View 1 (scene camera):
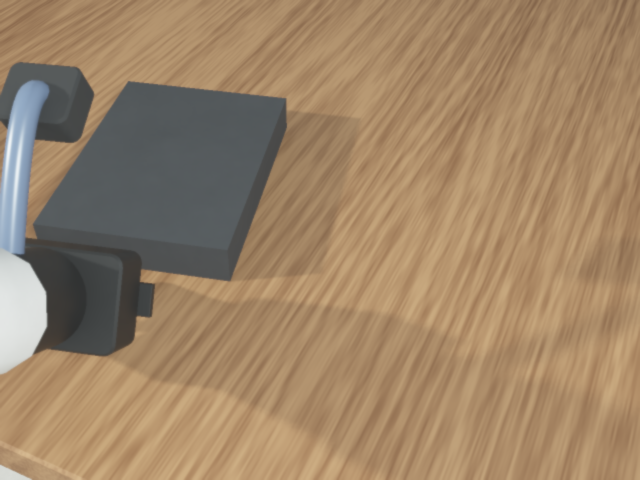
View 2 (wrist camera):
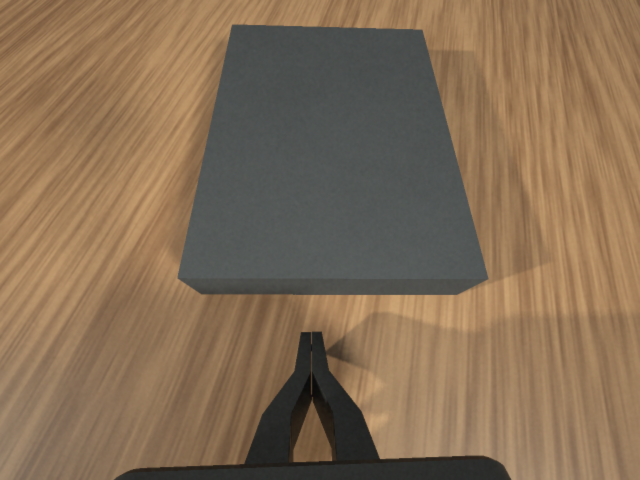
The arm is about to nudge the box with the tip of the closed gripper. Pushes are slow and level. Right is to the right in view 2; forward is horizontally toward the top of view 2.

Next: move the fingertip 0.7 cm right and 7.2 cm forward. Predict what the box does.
It slides along with almost no turn.

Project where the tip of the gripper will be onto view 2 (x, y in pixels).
(324, 213)

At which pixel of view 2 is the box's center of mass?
(329, 141)
